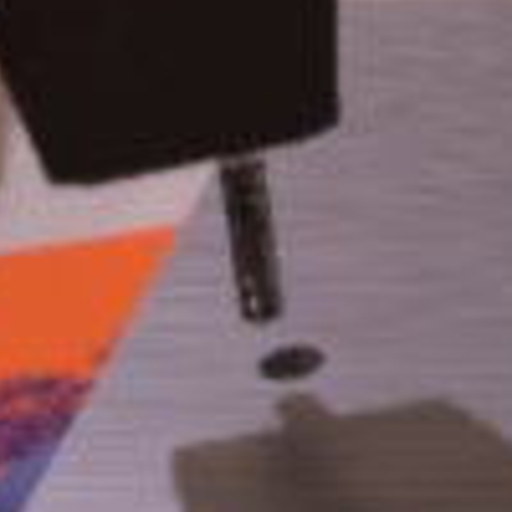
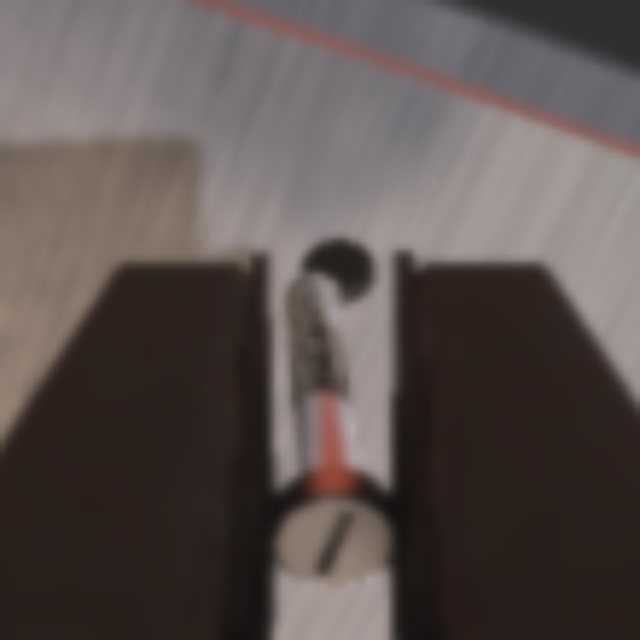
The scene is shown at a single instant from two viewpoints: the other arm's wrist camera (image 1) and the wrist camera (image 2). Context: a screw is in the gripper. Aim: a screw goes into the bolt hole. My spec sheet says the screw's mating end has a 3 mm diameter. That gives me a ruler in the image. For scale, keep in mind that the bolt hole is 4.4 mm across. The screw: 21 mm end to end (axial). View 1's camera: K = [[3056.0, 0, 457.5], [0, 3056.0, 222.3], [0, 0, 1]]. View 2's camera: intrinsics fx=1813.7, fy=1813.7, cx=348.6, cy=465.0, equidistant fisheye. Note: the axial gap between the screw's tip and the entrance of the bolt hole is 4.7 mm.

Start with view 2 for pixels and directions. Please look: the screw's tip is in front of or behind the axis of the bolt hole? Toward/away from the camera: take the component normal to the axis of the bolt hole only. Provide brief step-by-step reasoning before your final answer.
View 2: leading end at (311, 295), bolt hole at (337, 272)
View 1: leading end at (262, 314), bolt hole at (291, 363)
Let g be the gap along the axis, d the offset away from view 2's camera, and s the offset to the right in view 2
s ≈ -1.5 mm
In view 2 it looks 1.2 mm out along the axis: 0.5 g + 0.87 d + 0.01 s = 1.2
In view 1 it looks 3.3 mm out along the axis: 0.87 g + 0.04 d + 0.49 s = 3.3
Solving: g = 4.7 mm, d = -1.3 mm
Answer: in front

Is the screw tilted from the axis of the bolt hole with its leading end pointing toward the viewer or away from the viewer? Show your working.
Leading end at (311, 295)
20 mm back along its center line: (333, 536)
If it were straight, that would be at (318, 524)
The difference has a component of 12.8 px away from the viewer
At about 17.49 px/mm, that's 12.8 / 17.49 = 0.7 mm
Its tail end leans asin(0.7 / 20) = 2° that way, so its leading end points toward the viewer
Answer: toward

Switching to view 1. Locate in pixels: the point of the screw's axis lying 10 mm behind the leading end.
(242, 170)

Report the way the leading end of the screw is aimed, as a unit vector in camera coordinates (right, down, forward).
[0.10, 0.90, 0.43]

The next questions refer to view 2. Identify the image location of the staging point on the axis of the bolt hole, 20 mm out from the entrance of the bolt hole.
(349, 484)

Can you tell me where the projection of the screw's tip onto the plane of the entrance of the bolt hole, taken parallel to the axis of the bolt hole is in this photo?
(310, 252)

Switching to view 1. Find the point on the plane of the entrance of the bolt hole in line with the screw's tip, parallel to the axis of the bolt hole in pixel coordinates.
(274, 379)
